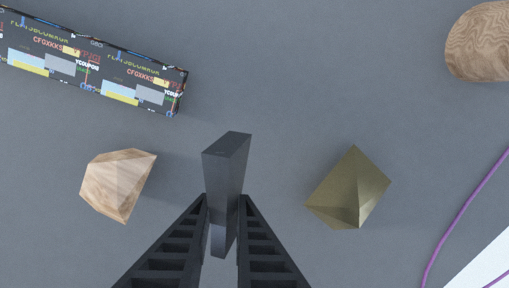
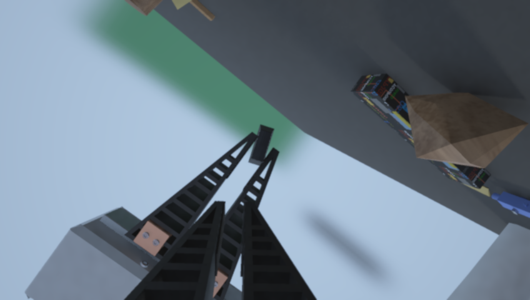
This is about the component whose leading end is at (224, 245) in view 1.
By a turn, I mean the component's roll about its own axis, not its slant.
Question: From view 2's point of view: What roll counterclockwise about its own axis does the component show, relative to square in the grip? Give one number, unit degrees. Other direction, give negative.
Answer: +18
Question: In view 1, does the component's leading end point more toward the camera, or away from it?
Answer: Away
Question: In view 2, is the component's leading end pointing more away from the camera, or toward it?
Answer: Toward
